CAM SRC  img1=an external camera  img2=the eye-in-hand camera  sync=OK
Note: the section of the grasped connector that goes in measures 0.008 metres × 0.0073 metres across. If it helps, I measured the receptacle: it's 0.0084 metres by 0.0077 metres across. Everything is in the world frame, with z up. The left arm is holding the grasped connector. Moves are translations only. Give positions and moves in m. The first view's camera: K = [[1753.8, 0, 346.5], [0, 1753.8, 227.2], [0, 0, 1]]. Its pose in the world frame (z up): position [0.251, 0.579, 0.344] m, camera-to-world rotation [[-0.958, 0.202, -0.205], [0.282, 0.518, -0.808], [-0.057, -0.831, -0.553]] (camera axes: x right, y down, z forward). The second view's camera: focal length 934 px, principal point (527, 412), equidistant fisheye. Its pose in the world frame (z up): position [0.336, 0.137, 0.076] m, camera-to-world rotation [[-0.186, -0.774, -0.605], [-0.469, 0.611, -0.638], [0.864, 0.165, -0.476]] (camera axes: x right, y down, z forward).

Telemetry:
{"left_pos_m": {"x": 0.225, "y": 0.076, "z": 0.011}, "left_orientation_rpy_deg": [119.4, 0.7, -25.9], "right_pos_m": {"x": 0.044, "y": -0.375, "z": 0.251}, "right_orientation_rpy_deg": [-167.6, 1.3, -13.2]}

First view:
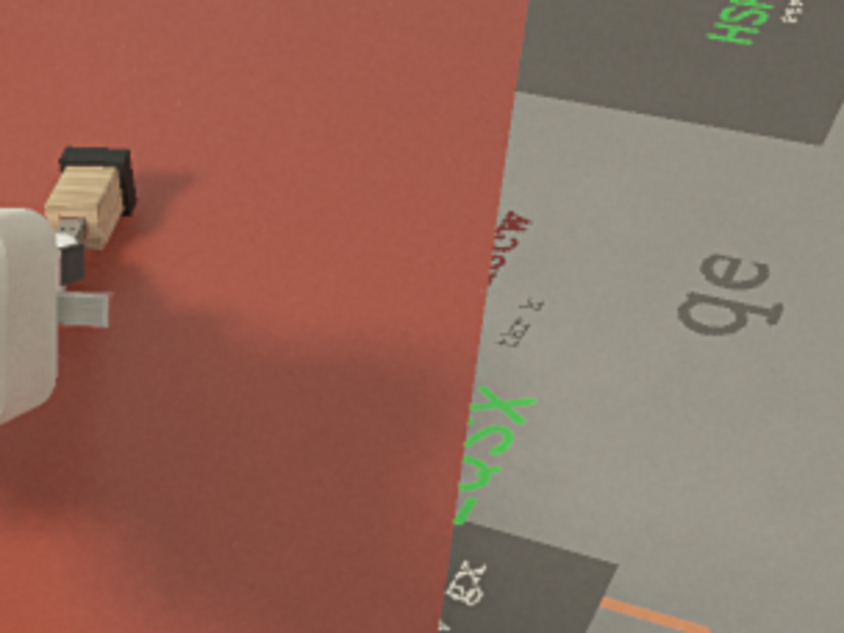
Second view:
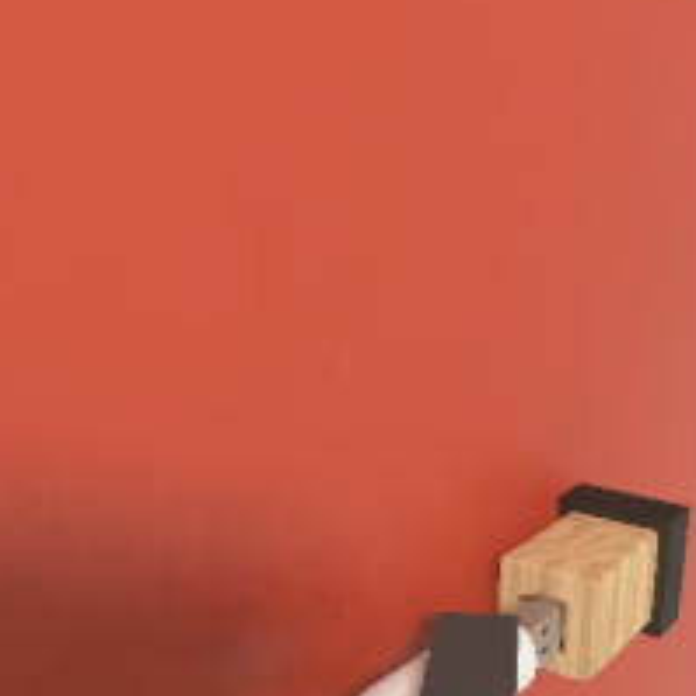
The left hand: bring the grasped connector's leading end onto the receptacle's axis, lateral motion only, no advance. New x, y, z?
{"x": 0.225, "y": 0.076, "z": 0.011}
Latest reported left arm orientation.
[119.4, 0.7, -25.9]
